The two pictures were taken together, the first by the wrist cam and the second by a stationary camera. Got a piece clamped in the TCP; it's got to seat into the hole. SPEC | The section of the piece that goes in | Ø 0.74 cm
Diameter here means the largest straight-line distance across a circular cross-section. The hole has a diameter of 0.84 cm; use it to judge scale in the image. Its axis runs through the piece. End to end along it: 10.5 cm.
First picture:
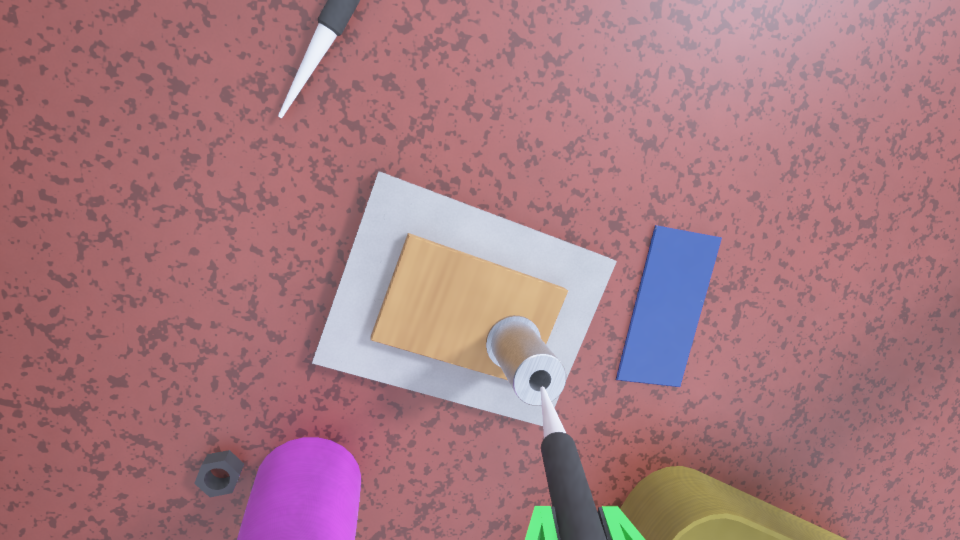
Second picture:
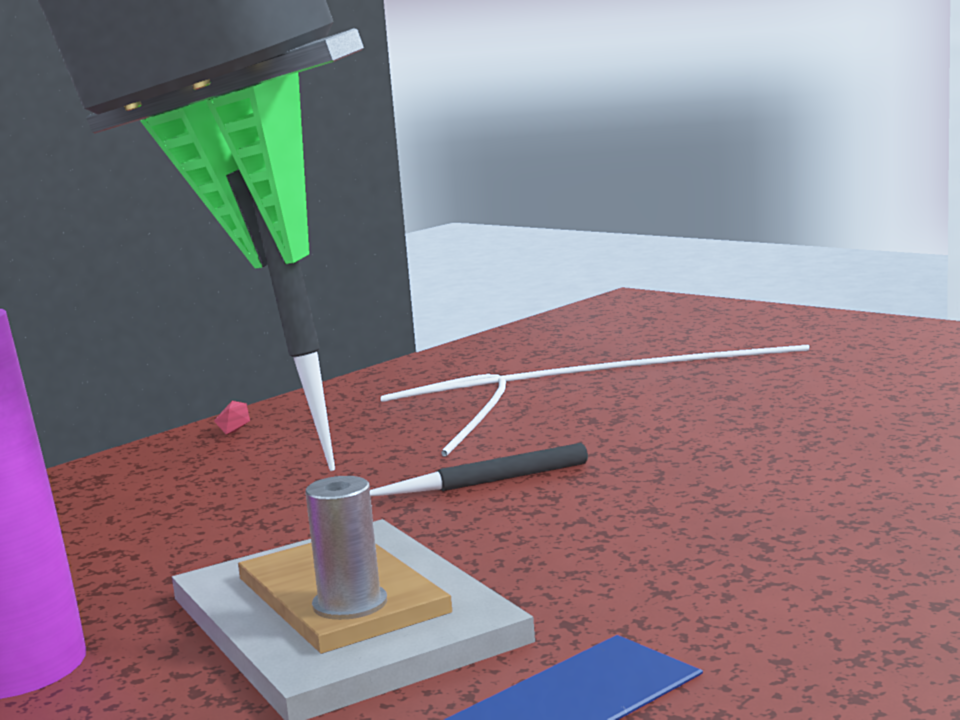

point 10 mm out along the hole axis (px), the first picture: (548, 392)
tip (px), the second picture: (332, 469)
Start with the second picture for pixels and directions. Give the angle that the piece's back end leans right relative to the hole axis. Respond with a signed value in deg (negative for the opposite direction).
-7
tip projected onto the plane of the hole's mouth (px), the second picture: (334, 486)
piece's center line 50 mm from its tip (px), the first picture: (564, 471)
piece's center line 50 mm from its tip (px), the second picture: (295, 315)
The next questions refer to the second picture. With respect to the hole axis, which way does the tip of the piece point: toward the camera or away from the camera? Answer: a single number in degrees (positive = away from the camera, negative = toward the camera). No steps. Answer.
-8
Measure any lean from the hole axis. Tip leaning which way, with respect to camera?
Toward the camera.
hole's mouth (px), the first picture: (540, 380)
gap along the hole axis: 5.5 mm
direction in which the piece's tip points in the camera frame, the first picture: [0.00, -0.21, 0.98]
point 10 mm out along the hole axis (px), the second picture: (333, 456)
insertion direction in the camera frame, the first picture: [-0.19, -0.22, 0.96]
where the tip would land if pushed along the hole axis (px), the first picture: (537, 382)
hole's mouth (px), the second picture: (337, 486)
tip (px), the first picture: (542, 388)
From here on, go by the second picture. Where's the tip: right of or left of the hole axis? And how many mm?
left, 0.9 mm
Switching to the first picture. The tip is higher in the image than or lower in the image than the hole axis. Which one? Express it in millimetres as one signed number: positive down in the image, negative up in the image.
0.5
